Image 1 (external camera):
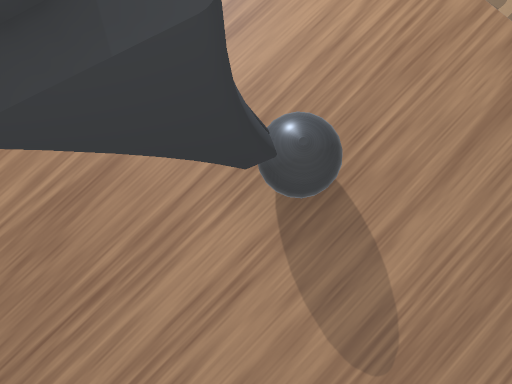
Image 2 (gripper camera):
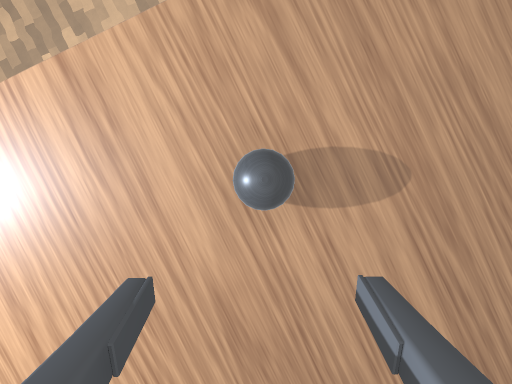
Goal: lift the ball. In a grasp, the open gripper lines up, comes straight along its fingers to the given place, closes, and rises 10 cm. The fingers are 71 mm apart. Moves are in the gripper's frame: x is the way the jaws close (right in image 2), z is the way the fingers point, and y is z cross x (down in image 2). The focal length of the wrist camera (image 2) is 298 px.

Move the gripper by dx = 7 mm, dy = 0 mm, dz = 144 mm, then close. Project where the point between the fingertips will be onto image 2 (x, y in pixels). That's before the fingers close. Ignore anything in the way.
(263, 181)

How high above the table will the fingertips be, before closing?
31 mm

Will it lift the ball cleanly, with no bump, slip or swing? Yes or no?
Yes

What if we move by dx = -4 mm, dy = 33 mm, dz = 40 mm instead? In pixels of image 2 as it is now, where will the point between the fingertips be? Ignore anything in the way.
(246, 296)

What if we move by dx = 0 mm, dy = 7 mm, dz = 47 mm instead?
(255, 243)
